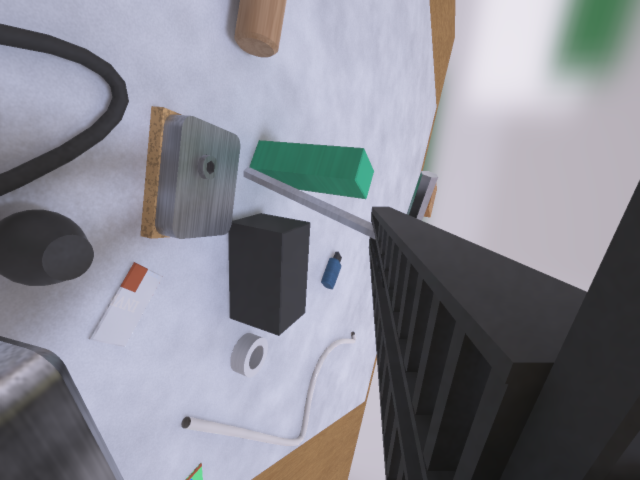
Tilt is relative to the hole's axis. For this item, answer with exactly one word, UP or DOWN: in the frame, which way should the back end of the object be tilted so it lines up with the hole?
UP
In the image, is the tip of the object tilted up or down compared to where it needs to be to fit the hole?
up
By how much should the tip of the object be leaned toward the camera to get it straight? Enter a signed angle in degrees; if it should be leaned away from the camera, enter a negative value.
11°
